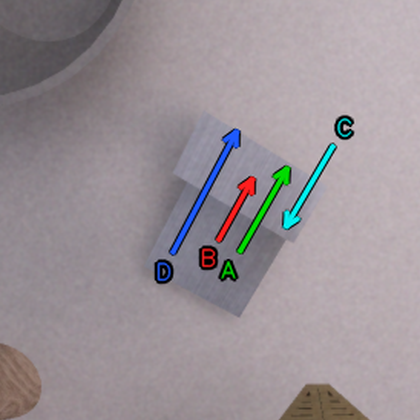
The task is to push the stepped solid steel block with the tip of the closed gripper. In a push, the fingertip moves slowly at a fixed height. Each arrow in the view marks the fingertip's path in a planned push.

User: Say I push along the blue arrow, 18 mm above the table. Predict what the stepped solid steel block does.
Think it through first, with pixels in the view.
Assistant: The push goes from (172, 252) to (236, 131).
In the view, it goes mostly up.
The center of mass is at (241, 202).
The push's line passes left of the center of mass.
Pushing up, left of the center of mass, turns it clockwise.
Answer: It slides, and turns clockwise by about 45° (seen from above).
